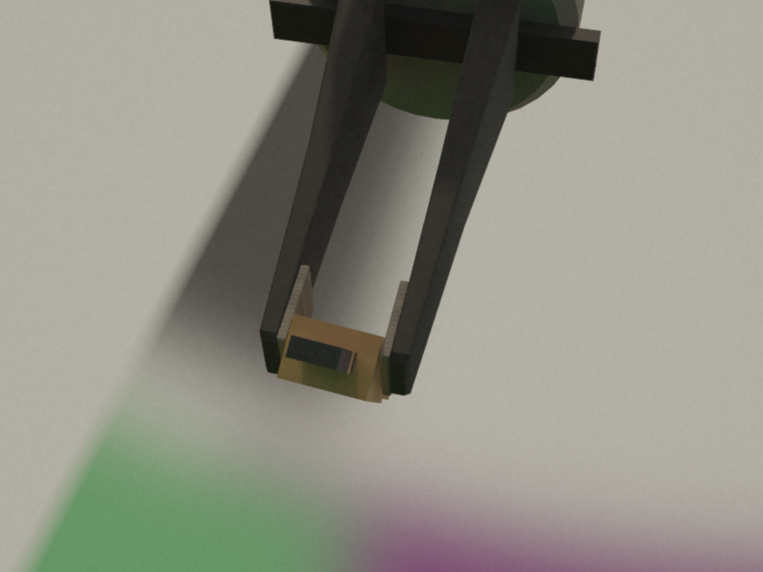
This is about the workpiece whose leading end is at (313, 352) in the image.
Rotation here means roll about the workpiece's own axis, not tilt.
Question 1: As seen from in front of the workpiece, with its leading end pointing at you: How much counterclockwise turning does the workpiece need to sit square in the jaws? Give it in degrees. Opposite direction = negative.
5.1
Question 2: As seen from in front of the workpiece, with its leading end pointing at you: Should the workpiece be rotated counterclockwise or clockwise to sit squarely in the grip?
Counterclockwise
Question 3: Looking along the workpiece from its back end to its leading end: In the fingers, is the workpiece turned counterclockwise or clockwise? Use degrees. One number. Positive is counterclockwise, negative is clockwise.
5.1
